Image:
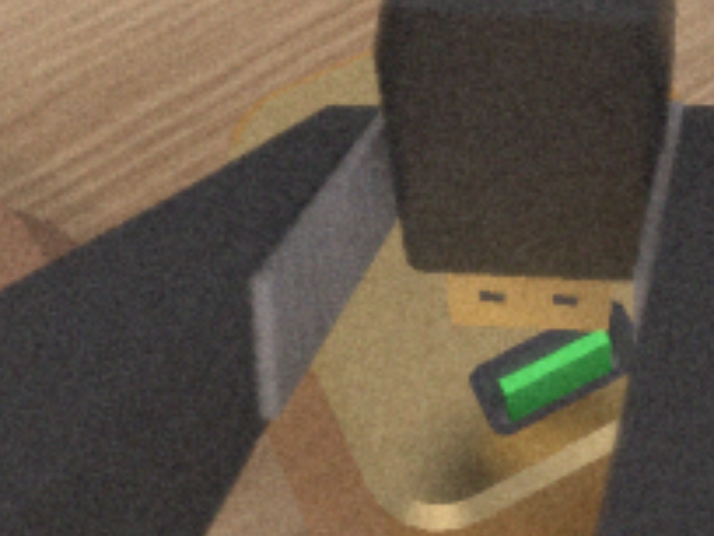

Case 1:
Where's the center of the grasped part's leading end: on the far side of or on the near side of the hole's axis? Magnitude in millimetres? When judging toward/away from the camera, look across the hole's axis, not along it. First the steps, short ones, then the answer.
Leading end at (532, 301), hole at (559, 366)
Gap along the axis ≈ 12.4 mm
Pushed straight in, it lands at (542, 359)
Its miss has a component of 9.7 px to the far side
Scale that way ≈ 11.41 px/mm
Offset = 9.7 / 11.41 = 0.9 mm
So: far side, 0.9 mm
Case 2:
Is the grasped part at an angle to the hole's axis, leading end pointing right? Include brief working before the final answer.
Leading end at (532, 301)
30 mm back along its center line: (529, 105)
If it were straight, that would be at (498, 114)
The difference has a component of 31.4 px right
At about 16.22 px/mm, that's 31.4 / 16.22 = 1.9 mm
Its tail end leans asin(1.9 / 30) = 4° that way, so its leading end points left
So: no
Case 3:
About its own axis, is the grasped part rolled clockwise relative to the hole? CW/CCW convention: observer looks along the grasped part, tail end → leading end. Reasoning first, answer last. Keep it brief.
Across its leading end, its midline runs from (453, 298) to (610, 305)
Matched to the hole, that would run from (460, 335) to (601, 269)
So it's rolled about 30° clockwise
So: yes
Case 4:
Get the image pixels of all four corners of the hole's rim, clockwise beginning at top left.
(478, 376), (612, 308), (638, 356), (503, 426)
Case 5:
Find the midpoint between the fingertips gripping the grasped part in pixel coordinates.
(538, 151)
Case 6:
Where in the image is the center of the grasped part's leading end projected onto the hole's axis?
(550, 308)
